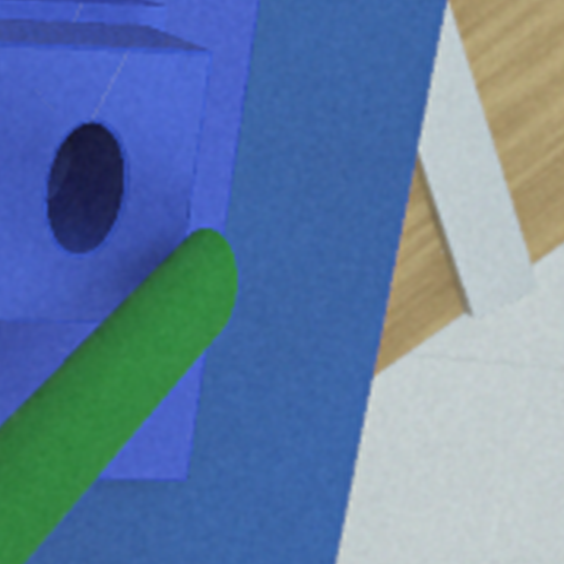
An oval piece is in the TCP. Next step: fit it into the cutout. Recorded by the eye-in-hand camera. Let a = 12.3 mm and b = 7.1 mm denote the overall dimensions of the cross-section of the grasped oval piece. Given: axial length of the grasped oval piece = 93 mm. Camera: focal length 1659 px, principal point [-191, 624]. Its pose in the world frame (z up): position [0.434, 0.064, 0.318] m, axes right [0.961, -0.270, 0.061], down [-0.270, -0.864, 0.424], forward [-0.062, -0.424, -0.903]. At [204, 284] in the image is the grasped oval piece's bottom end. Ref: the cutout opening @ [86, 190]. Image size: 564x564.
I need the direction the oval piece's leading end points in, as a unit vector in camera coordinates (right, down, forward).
[0.50, -0.50, 0.71]
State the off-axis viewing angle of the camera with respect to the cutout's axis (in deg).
16°
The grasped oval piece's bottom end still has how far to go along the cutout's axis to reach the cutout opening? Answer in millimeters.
3.1 mm
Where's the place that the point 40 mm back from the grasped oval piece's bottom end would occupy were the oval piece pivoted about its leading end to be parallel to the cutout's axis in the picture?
[343, 405]
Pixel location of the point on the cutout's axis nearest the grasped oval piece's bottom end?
[93, 196]
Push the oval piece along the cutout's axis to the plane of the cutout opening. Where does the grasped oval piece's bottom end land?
[196, 277]
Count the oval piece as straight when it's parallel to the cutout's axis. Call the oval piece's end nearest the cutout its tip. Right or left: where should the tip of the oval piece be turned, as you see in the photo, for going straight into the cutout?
left
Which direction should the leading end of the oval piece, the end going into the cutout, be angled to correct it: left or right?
left
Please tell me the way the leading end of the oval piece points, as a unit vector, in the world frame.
[0.57, 0.00, -0.82]
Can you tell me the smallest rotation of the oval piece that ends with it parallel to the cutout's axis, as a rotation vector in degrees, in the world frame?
[0, 35, 0]
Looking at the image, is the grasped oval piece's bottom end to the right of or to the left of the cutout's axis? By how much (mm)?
right, 12.0 mm
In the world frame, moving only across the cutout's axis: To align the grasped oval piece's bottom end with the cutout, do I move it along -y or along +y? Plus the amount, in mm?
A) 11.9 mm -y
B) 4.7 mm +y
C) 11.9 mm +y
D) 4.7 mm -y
C
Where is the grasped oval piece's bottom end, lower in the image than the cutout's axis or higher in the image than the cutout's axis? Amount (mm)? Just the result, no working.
lower, 8.9 mm
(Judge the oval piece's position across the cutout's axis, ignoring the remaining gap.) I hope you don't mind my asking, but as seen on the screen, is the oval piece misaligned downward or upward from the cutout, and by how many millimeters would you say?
Downward, 8.9 mm
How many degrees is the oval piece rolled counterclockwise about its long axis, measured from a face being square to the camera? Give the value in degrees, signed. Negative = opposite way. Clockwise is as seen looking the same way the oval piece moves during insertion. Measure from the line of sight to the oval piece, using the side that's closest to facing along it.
34
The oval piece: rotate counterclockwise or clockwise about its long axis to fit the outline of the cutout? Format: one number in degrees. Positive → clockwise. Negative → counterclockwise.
2
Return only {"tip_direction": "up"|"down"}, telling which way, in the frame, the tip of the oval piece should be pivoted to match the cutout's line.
{"tip_direction": "down"}
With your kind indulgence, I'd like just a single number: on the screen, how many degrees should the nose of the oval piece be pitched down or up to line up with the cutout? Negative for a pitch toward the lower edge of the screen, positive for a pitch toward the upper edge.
-9°
